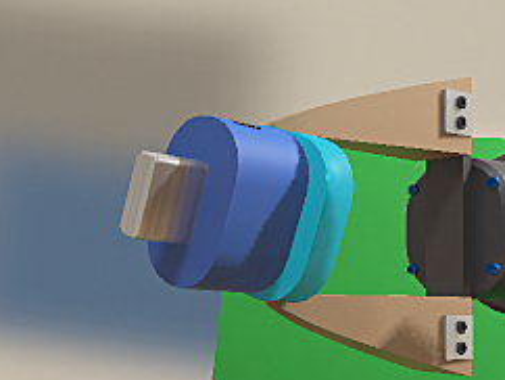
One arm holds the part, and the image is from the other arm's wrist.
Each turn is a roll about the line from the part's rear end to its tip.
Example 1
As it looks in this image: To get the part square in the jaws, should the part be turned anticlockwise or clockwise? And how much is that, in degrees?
Anticlockwise, 18 degrees
